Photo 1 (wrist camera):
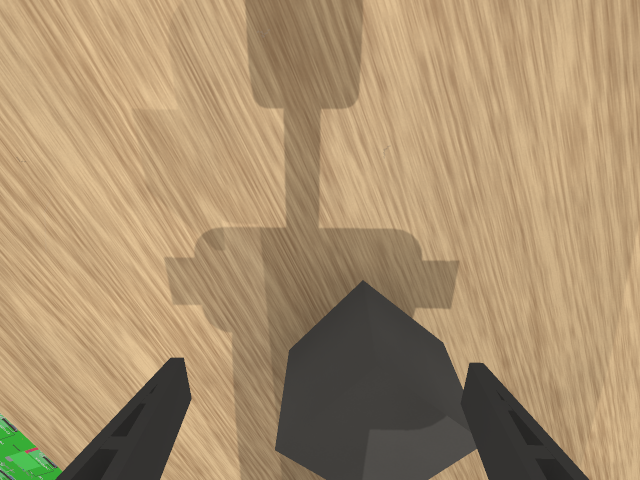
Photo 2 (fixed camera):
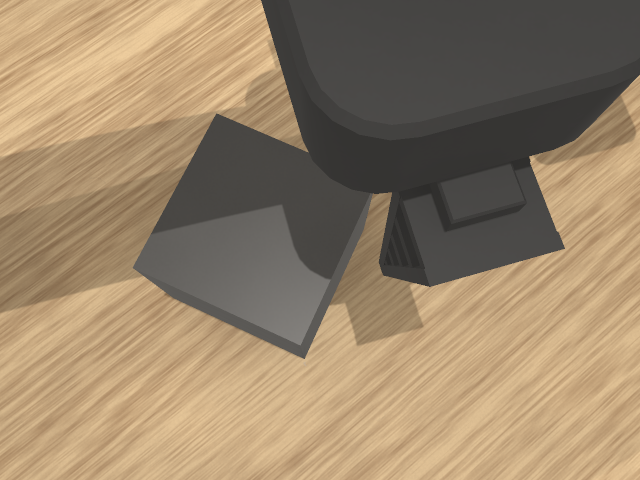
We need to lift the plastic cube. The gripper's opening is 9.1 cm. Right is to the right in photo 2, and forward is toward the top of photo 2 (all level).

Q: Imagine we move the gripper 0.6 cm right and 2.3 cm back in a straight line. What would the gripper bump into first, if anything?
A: Nothing
